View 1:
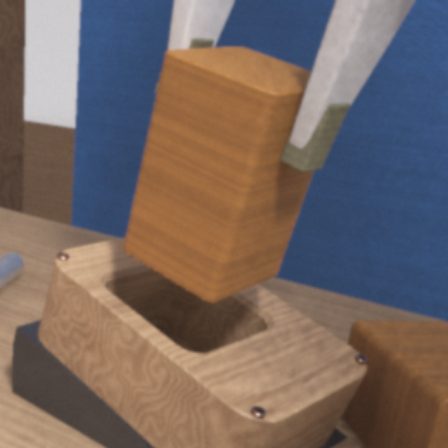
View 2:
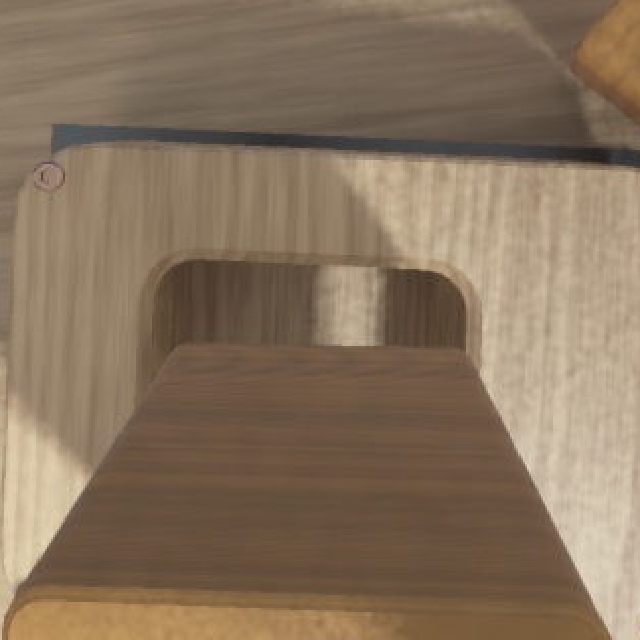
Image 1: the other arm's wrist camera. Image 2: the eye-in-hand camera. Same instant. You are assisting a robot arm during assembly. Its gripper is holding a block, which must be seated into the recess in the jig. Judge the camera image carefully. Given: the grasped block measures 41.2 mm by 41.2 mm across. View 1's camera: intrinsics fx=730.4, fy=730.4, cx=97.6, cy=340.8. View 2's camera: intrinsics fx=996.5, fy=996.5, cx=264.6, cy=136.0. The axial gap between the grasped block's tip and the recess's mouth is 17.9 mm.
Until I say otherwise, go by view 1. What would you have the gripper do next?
Swing the block's tail end 4.1° to the right, pivoting on its tip. Twist it 2.6° clockwise, as seen from its tail end. Move the block 4 mm further from the camera. Then guide it straight in.
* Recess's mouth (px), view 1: [188, 300]
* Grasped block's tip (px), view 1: [200, 263]
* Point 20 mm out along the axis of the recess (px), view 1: [206, 253]
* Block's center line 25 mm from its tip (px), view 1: [219, 197]
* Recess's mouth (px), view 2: [304, 425]
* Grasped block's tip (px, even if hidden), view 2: [319, 495]
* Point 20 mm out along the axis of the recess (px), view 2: [309, 470]
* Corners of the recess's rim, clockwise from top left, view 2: [153, 259], [471, 274], [456, 591], [139, 575]
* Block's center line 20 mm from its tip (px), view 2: [316, 565]
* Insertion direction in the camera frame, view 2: [0.01, -0.01, 1.00]
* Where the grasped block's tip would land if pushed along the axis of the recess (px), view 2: [314, 452]
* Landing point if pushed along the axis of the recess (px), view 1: [184, 305]
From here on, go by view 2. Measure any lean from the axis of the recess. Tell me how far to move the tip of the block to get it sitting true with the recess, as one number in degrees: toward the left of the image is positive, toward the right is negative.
3.7°
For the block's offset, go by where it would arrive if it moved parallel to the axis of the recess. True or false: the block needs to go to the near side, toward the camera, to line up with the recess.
True
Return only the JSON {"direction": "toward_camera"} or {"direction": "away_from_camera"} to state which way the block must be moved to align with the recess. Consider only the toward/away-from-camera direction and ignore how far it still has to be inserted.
{"direction": "toward_camera"}
